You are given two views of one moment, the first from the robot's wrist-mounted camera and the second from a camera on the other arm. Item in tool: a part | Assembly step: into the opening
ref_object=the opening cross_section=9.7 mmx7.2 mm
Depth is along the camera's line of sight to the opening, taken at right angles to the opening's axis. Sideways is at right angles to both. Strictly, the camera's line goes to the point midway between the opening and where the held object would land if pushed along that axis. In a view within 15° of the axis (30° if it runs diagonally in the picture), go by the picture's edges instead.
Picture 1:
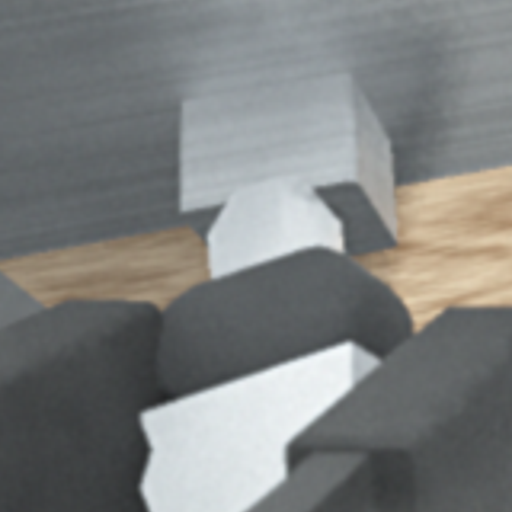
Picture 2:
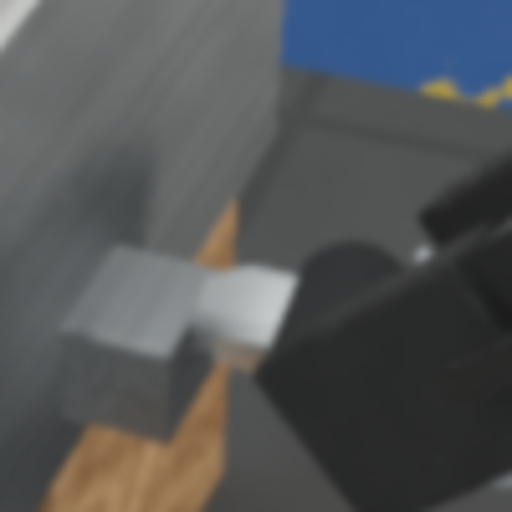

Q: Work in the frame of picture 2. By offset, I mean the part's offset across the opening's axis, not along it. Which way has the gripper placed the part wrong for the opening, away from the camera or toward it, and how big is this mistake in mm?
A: Toward the camera, 3.8 mm.
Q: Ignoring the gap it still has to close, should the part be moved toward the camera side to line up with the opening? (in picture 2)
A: No
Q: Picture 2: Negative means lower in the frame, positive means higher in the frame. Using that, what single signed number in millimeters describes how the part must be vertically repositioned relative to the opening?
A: -5.1 mm
